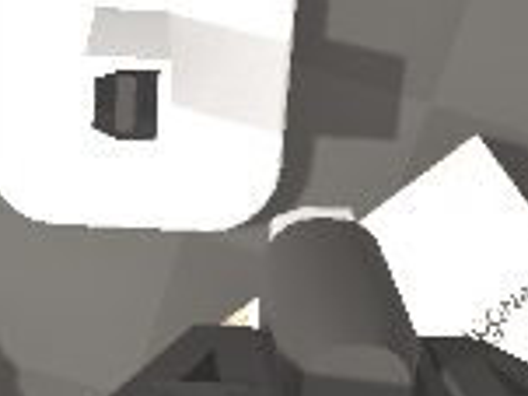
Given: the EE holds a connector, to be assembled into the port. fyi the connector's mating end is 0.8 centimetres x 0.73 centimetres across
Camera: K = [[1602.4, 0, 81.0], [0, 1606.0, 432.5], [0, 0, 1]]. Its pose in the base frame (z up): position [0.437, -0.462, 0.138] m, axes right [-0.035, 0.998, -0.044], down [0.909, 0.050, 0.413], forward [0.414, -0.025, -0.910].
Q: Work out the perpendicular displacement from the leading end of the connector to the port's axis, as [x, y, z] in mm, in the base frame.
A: [-4.2, -18.3, 0.0]
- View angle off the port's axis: 13°
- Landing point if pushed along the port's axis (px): (280, 148)
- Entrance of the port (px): (125, 105)

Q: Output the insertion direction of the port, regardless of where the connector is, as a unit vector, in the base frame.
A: [0.00, 0.00, -1.00]

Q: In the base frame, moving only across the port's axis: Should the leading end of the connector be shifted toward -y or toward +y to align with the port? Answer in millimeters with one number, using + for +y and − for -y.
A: -18
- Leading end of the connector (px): (307, 247)

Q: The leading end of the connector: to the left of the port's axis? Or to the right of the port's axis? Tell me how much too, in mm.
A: 18 mm right

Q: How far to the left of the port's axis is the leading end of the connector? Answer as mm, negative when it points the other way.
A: -18
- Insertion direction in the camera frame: [0.04, -0.41, 0.91]

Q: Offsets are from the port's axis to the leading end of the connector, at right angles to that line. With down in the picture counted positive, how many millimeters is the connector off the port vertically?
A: 5 mm

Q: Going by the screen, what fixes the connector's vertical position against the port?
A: Bring it higher
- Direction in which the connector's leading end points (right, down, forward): [0.04, -0.42, 0.91]

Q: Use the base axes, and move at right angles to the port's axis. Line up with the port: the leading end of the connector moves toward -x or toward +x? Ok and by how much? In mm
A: 4 mm -x

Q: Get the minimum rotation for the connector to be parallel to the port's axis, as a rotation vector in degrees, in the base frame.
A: [0, 0, 0]
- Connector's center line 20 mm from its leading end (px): (329, 322)
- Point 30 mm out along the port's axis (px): (119, 174)
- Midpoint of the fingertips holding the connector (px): (335, 353)

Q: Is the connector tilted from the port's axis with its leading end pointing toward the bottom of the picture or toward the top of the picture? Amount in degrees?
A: 0°
